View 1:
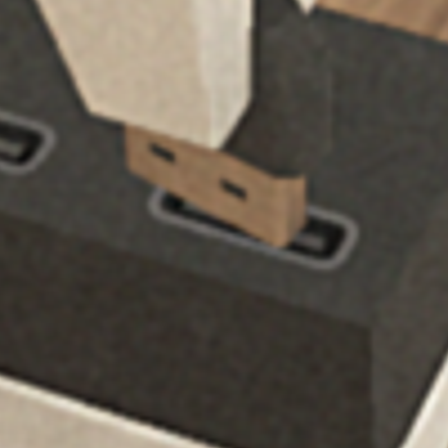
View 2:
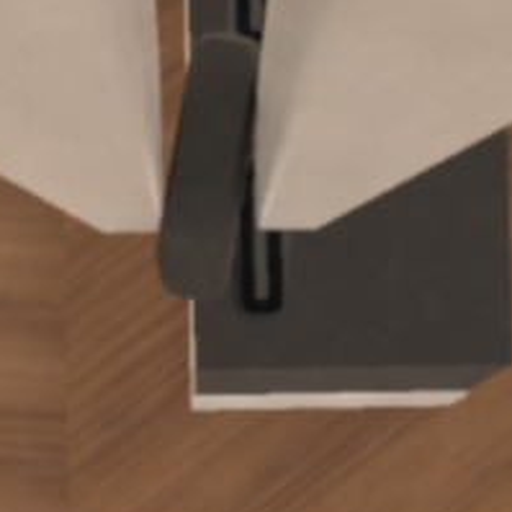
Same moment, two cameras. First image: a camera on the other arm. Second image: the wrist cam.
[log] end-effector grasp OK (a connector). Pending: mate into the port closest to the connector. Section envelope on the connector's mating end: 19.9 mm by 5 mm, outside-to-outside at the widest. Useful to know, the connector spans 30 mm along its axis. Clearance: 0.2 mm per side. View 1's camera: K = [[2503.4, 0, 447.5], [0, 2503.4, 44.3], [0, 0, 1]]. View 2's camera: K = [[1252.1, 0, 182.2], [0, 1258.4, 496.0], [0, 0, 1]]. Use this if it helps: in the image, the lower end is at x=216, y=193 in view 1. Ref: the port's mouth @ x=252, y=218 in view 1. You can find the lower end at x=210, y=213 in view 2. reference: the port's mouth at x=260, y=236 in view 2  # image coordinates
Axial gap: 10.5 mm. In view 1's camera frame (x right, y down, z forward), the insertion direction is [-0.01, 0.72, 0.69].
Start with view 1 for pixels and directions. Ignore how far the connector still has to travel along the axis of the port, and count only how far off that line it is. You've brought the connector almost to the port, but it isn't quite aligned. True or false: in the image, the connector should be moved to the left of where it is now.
False

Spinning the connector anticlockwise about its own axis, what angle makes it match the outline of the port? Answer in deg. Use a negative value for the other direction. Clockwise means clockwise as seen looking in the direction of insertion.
11

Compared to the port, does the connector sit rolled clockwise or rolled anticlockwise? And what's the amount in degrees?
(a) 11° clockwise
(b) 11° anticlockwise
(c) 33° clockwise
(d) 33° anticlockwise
a

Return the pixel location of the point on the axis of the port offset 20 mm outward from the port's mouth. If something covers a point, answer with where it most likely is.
x=243, y=83

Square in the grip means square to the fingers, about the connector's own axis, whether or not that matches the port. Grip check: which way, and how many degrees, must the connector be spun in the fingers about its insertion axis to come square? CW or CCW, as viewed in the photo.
CCW 11°

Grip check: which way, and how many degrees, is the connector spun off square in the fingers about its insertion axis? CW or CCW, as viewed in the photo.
CW 11°

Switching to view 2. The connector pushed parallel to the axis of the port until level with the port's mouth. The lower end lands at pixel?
x=209, y=234

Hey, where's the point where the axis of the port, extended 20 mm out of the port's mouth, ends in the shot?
x=269, y=194

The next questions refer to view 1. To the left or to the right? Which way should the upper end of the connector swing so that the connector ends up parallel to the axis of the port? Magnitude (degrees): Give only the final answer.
0°

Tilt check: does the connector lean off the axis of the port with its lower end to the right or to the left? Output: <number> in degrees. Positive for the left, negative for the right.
0

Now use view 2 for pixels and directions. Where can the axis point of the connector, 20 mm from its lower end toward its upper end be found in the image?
x=210, y=167

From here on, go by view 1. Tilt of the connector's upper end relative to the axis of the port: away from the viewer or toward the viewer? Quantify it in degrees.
1° toward

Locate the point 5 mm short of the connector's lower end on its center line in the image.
x=213, y=159

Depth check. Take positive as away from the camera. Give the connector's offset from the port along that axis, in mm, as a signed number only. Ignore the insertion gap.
-5.8

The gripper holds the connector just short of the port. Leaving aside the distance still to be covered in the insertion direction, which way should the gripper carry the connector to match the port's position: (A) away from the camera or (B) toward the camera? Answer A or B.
A

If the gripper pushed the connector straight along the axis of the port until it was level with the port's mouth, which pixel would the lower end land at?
x=222, y=262
